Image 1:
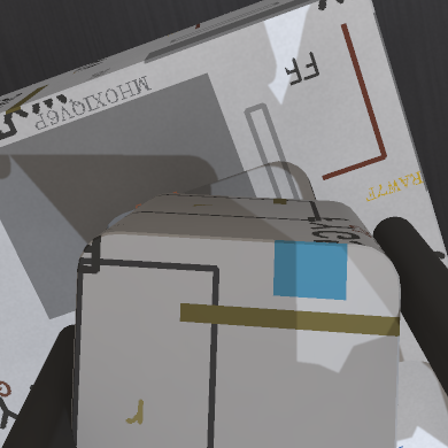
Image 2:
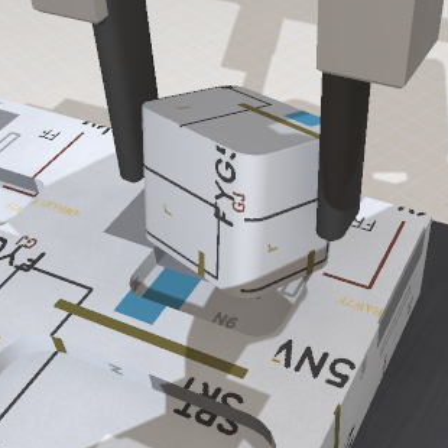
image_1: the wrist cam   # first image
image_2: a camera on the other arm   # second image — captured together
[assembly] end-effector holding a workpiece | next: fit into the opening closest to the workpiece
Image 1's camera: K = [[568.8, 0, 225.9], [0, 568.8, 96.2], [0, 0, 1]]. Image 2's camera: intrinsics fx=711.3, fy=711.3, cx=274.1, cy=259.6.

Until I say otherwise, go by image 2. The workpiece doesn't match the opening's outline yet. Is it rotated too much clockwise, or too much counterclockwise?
It's rotated too much clockwise.
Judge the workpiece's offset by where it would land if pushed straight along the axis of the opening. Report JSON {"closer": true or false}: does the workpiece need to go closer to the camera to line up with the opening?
{"closer": false}
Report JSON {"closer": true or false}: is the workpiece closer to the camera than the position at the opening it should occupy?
{"closer": true}
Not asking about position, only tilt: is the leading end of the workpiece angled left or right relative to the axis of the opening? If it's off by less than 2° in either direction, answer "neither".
Left
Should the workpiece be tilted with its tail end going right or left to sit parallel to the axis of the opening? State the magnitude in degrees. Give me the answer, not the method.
Left, 8°
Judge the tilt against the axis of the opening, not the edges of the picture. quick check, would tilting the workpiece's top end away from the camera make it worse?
yes
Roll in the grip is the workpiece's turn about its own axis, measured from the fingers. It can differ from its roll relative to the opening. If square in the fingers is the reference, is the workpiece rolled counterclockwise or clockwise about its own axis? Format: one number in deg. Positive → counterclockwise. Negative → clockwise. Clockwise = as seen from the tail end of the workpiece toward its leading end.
-21
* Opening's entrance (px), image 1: (223, 259)
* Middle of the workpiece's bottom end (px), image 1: (247, 279)
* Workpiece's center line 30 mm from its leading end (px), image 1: (234, 344)
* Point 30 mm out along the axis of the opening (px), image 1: (227, 357)
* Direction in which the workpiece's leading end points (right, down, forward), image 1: [0.09, 0.02, 1.00]
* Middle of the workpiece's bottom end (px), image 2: (235, 248)
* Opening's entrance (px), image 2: (223, 271)
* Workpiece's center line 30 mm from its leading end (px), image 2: (240, 136)
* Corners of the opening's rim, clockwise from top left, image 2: (184, 211), (324, 254), (270, 343), (119, 289)
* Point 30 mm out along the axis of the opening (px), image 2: (212, 184)
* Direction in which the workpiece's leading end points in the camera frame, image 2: [-0.06, 0.86, 0.50]
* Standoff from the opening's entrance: 10.4 mm
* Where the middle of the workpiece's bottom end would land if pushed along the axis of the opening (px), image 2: (238, 276)
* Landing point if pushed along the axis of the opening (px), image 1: (244, 252)
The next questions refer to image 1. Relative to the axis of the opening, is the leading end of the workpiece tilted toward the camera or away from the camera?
Away
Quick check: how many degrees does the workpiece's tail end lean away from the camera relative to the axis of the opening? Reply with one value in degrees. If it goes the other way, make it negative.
-15
